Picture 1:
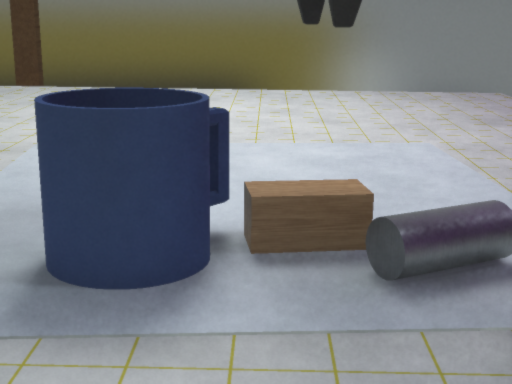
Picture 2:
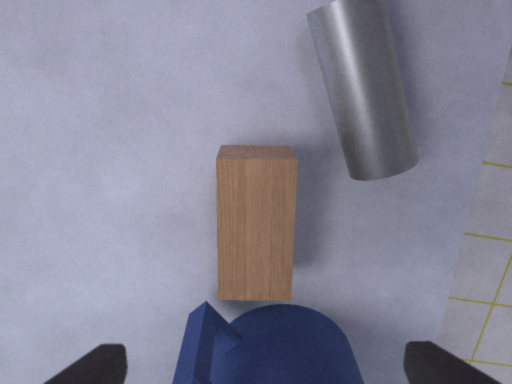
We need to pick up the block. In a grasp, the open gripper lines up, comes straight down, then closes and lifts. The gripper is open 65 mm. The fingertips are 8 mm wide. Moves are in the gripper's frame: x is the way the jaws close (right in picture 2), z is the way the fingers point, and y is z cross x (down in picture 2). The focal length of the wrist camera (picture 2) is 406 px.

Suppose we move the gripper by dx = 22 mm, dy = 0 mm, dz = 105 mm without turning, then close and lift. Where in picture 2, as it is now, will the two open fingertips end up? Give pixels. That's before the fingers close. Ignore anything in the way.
(234, 207) and (369, 207)

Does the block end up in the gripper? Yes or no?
No

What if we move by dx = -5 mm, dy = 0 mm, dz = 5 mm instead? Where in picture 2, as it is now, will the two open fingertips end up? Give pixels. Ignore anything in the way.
(111, 343) and (376, 341)

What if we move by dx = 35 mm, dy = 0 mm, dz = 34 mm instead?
(270, 282) and (474, 281)

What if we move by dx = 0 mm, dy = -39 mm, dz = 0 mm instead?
(109, 198) and (424, 197)

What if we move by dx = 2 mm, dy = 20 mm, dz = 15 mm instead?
(156, 381) and (385, 378)

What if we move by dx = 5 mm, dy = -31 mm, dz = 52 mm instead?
(177, 173) and (371, 173)
